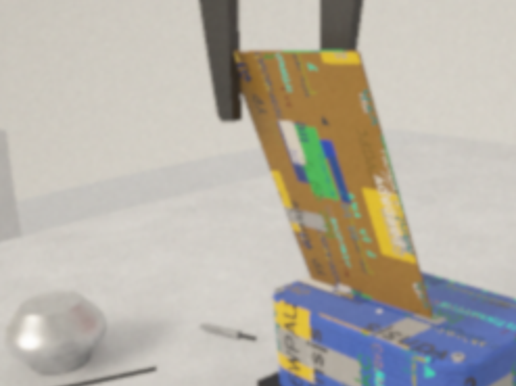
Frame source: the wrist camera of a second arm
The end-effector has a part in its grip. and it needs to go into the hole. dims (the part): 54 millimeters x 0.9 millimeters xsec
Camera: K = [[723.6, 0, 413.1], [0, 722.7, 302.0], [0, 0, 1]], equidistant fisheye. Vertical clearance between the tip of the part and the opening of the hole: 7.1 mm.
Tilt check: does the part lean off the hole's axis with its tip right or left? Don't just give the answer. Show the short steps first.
Tip at [368, 297]
50 mm back along its center line: [323, 164]
If it were straight, that would be at [363, 145]
The difference has a component of 38.3 px left
At about 3.36 px/mm, that's 38.3 / 3.36 = 11.4 mm
Its rear end leans asin(11.4 / 50) = 13° that way, so its tip points right
Answer: Right

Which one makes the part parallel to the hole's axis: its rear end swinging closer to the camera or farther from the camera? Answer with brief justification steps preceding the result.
If it were straight, the part would be seen about 69° from end-on
It's seen about 54° from end-on
Its rear end leans 69 - 54 = 15° closer to the camera, so its tip points farther from the camera
Answer: Farther

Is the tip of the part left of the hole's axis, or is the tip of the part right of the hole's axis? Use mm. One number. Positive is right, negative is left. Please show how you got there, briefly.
Tip at [368, 297], hole at [387, 308]
Gap along the axis ≈ 7.1 mm
Pushed straight in, it lands at [369, 317]
Its miss has a component of 18.2 px left
Scale that way ≈ 2.99 px/mm
Offset = 18.2 / 2.99 = 6.1 mm
Answer: -6.1

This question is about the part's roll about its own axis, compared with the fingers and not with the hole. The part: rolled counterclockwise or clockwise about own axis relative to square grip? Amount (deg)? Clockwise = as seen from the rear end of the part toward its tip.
Clockwise, 16°

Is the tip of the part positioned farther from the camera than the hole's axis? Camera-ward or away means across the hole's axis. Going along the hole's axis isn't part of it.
No

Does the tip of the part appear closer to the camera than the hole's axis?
Yes

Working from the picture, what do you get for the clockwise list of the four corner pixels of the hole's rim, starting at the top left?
[332, 291], [336, 290], [449, 328], [445, 330]

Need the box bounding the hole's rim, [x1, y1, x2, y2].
[332, 290, 449, 330]

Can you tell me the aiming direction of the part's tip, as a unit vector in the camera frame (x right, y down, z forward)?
[0.22, 0.77, 0.60]
